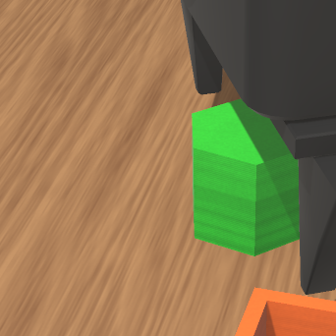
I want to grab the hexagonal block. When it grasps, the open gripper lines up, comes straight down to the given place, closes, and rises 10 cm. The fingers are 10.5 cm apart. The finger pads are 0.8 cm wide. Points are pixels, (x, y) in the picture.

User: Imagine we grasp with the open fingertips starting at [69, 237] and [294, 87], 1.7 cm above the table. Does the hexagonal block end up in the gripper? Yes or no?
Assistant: No
